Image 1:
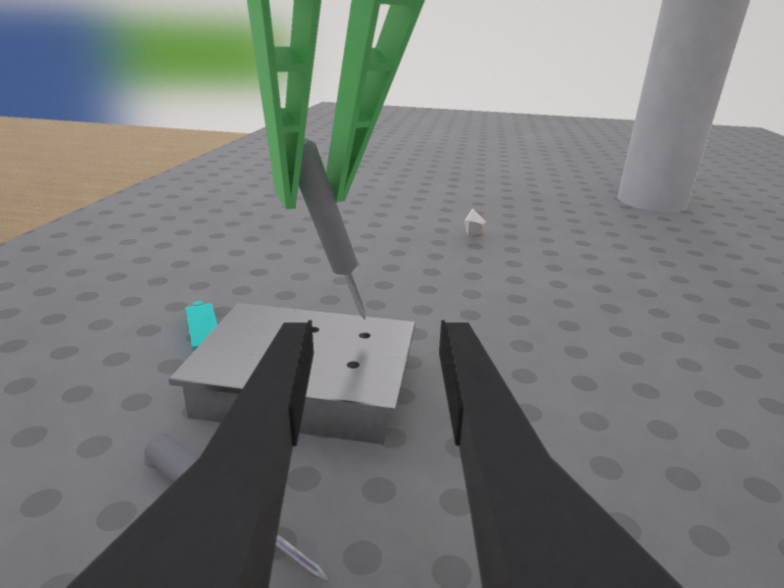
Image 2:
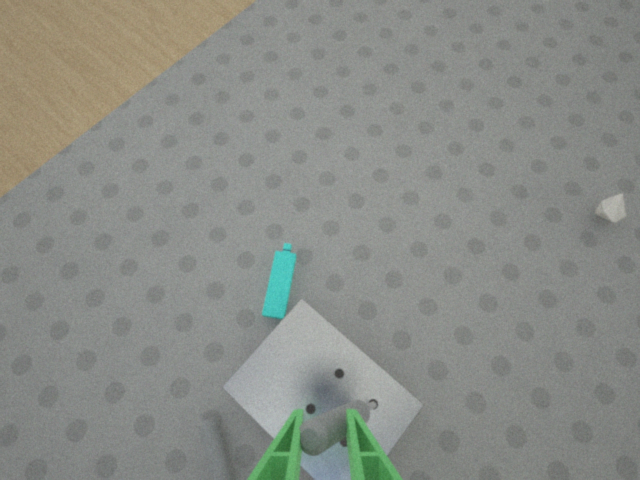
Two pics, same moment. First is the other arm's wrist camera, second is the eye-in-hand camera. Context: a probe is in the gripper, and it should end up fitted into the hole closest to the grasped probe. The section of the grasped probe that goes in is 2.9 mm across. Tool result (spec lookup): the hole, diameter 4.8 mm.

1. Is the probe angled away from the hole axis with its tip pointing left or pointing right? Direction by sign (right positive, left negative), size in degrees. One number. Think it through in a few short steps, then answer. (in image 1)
Tip at (364,319)
50 mm back along its center line: (326,217)
If it were straight, that would be at (366,197)
The difference has a component of 38.9 px left
At about 2.9 px/mm, that's 38.9 / 2.9 = 13.4 mm
Its tail end leans asin(13.4 / 50) = 16° that way, so its tip points right
Answer: 16

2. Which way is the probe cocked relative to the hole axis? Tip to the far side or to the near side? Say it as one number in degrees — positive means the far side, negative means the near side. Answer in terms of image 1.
15
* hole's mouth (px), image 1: (364,335)
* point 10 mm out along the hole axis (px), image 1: (365,313)
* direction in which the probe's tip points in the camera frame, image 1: [0.23, 0.72, 0.65]
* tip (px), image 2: (375,403)
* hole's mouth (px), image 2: (373,404)
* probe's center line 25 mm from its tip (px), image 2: (360,411)
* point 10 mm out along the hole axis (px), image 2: (375,405)
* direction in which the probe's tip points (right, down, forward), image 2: [0.36, 0.24, 0.90]
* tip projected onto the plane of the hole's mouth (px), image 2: (373,403)
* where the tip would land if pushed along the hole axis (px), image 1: (364,334)

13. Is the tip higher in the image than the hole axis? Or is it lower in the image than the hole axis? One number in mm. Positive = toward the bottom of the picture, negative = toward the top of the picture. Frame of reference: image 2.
-0.5

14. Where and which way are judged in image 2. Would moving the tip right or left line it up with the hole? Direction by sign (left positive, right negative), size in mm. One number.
0.3
